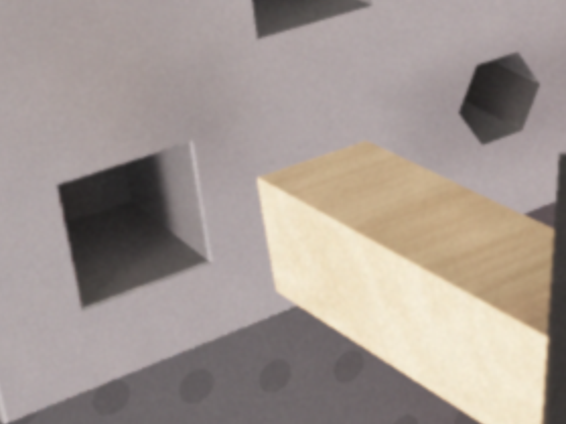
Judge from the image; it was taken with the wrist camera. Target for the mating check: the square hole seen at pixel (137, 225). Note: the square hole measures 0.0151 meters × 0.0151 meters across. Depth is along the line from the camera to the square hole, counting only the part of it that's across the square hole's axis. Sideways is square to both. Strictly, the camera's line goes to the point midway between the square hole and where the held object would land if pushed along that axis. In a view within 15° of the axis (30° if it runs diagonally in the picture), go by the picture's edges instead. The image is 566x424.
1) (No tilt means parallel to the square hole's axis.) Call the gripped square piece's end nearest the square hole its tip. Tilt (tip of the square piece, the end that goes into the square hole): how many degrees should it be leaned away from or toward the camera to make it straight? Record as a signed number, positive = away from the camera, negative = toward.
-4°

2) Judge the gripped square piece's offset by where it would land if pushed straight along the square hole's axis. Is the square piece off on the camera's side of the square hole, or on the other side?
the other side

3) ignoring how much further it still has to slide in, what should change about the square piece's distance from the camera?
make it closer

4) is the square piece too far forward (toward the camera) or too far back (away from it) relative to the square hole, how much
too far back, 7 mm

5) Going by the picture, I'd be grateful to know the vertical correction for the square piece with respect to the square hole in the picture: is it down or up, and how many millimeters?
Down, 12 mm

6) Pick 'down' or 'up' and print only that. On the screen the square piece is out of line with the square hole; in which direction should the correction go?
down

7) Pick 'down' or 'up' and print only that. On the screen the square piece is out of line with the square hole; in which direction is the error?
up

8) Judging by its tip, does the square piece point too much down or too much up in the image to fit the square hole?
down

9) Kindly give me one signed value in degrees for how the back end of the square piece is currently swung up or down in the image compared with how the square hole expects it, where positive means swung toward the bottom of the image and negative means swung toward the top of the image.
-3°
